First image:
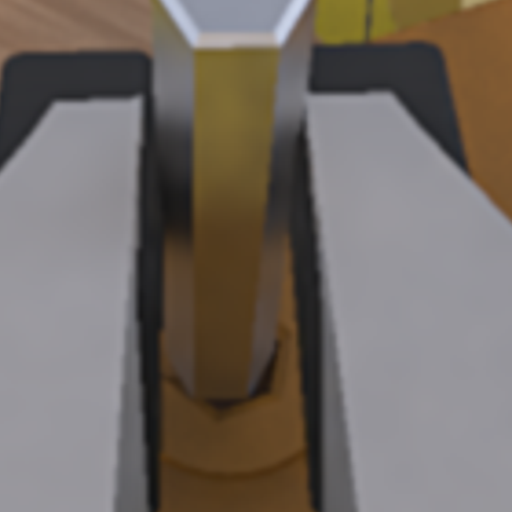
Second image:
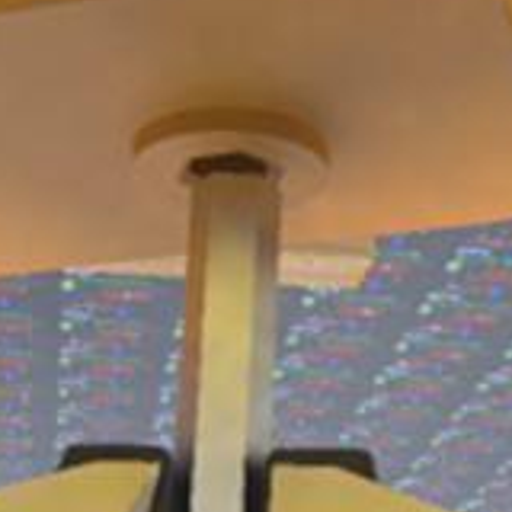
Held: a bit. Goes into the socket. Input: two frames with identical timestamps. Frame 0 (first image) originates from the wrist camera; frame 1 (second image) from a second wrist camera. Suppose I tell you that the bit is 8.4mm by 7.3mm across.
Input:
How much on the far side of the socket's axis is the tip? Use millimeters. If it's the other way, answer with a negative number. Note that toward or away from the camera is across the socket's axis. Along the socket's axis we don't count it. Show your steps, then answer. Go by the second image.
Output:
The second image: tip at (237, 186), socket at (230, 175)
The first image: tip at (219, 353), socket at (228, 354)
Let g be the gap along the axis, d the offset away from the second image's camera, and s the offset to the right in the second image
s ≈ 0.7 mm
In the second image it looks 0.9 mm out along the axis: 0.91 g + 0.41 d = 0.9
In the first image it looks 0.1 mm out along the axis: 0.31 g + 0.95 d + 0.04 s = 0.1
Solving: g = 1.1 mm, d = -0.3 mm
=> -0.3

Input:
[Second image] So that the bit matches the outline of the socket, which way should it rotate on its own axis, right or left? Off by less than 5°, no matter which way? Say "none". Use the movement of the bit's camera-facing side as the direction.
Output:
Left

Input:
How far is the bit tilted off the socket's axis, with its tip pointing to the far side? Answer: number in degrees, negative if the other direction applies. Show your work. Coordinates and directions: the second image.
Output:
If it were straight, the bit would be seen about 66° from end-on
It's seen about 65° from end-on
Its back end leans 66 - 65 = 1° to the near side, so its tip points to the far side
=> 1
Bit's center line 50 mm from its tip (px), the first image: (230, 85)
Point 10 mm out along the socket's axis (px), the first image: (226, 312)
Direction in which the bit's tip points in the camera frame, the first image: [0.03, 0.48, 0.88]
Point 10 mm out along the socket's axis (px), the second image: (227, 277)
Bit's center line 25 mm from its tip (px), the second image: (222, 444)
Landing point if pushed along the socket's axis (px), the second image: (237, 174)
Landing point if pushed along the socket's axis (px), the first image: (219, 358)

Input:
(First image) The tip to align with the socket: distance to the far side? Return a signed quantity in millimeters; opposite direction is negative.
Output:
0.2

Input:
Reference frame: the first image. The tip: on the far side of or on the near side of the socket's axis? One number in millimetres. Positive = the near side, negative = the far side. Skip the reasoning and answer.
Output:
0.2

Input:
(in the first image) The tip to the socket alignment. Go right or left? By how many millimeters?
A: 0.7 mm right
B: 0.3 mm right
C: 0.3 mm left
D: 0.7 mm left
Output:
A

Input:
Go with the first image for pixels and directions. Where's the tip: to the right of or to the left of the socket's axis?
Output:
Left
